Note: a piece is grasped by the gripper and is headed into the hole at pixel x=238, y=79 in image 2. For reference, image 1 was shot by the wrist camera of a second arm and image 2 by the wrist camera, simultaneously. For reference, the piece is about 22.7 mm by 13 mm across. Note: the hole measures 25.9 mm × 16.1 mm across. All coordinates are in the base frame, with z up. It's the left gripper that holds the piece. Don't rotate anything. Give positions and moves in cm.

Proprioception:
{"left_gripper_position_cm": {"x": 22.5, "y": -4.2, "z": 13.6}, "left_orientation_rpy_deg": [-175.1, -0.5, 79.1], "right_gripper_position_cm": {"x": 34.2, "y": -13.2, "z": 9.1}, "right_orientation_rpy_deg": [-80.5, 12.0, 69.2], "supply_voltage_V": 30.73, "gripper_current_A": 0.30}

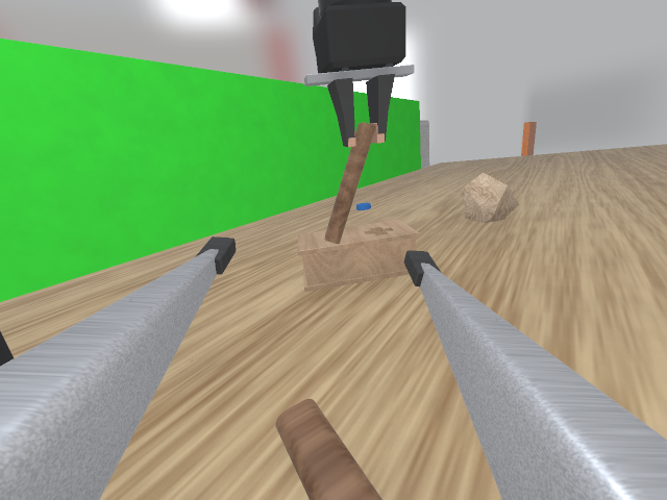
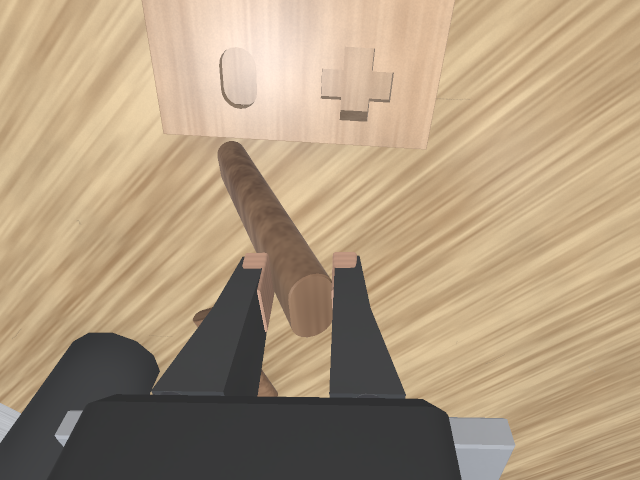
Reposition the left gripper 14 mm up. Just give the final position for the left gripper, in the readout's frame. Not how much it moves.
{"x": 22.5, "y": -4.2, "z": 15.0}
